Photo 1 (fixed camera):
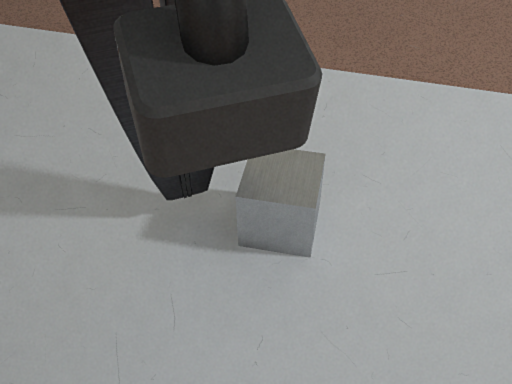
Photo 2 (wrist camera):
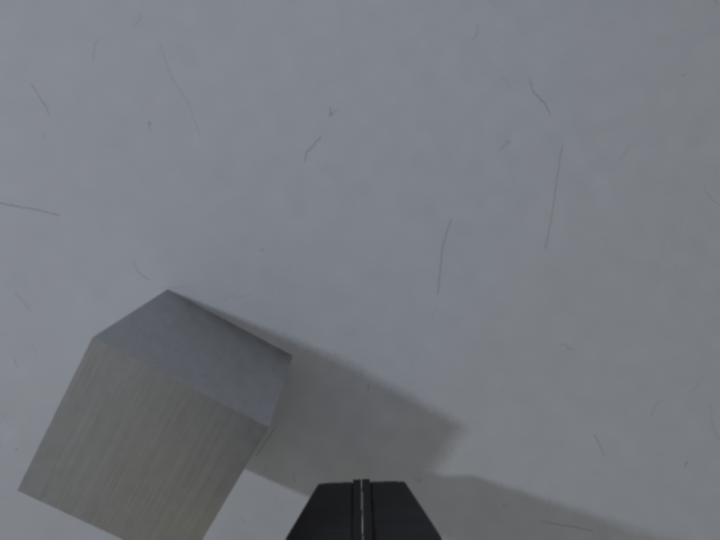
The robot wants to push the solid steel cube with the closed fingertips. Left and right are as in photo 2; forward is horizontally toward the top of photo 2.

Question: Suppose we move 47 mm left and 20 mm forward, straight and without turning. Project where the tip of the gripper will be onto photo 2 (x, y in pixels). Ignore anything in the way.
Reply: [141, 415]

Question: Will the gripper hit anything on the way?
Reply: Yes.
